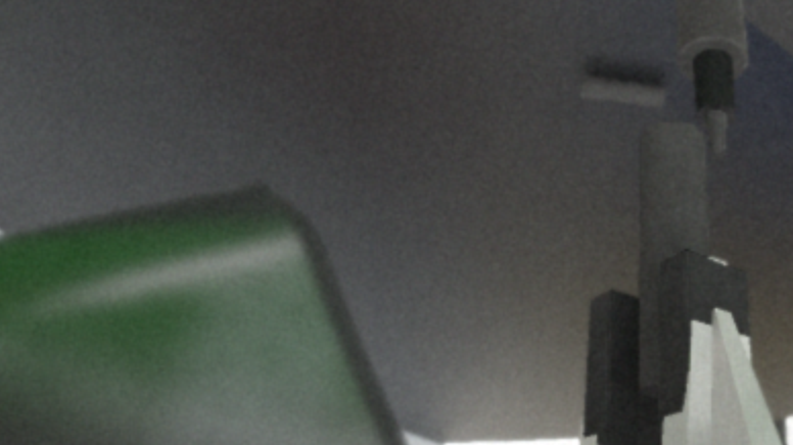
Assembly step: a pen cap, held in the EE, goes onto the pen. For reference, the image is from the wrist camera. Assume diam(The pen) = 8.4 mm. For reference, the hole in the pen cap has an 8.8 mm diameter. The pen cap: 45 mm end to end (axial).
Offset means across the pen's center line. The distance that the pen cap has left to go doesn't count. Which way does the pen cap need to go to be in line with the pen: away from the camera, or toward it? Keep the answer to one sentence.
It needs to go away from the camera.

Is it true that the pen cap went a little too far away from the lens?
No

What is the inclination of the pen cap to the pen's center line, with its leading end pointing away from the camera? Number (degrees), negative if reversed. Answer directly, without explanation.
-3

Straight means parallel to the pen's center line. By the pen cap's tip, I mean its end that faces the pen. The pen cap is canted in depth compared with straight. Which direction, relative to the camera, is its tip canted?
Toward the camera
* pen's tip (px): x=717, y=156
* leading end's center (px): x=672, y=138
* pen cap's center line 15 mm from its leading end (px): x=673, y=213
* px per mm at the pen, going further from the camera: 3.1
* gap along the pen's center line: 1.4 mm
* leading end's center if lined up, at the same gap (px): x=718, y=162
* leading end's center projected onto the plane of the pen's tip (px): x=672, y=132
